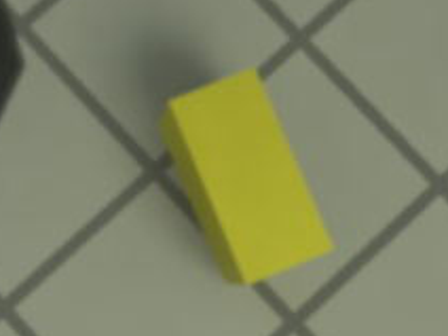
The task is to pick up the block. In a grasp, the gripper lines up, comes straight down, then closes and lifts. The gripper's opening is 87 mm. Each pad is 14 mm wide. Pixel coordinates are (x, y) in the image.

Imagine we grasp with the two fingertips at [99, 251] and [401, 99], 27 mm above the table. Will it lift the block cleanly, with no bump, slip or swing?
Yes
